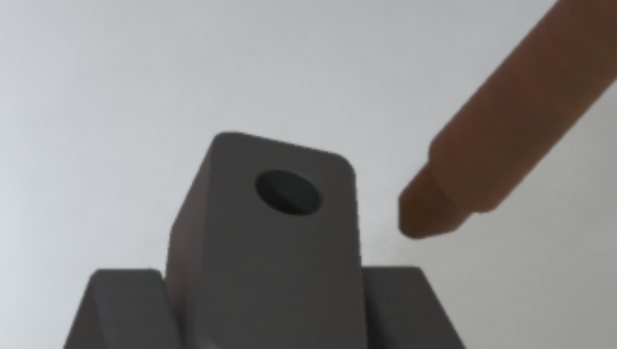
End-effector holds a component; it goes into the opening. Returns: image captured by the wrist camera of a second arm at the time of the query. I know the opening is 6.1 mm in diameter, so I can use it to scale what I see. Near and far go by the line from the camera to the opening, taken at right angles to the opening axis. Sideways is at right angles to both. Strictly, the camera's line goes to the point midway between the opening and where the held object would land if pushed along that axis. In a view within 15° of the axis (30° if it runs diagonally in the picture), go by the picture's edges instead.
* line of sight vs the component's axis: 49°
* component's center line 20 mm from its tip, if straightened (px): (548, 62)
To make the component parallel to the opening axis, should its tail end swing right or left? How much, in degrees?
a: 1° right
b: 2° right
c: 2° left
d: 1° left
c
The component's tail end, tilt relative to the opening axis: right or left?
right
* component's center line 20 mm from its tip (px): (558, 69)
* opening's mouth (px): (288, 191)
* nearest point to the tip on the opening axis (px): (294, 181)
